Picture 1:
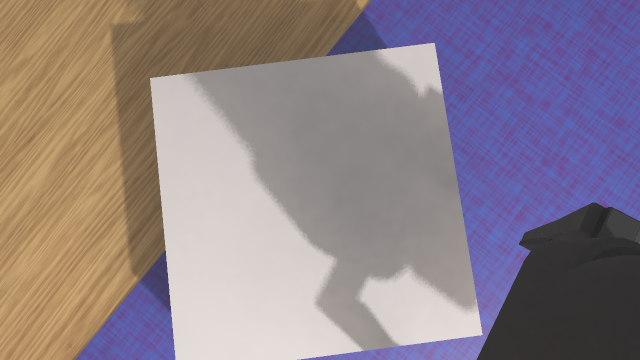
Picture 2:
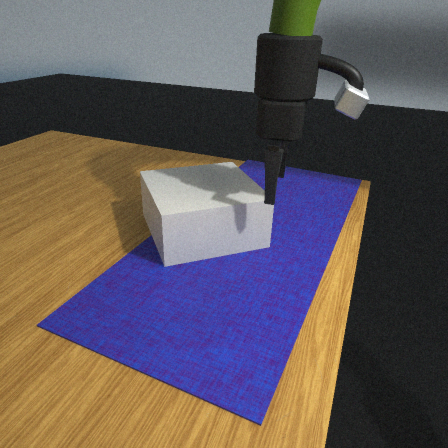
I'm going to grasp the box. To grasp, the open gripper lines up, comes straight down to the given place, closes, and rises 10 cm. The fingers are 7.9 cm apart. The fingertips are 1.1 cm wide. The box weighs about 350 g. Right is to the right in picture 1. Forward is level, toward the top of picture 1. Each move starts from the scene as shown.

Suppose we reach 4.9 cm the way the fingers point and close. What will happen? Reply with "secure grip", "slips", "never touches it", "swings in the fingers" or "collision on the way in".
slips

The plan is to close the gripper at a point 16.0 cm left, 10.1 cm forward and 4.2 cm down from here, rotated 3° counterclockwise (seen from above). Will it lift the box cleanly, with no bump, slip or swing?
No.

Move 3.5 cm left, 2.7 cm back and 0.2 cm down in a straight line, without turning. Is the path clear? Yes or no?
Yes
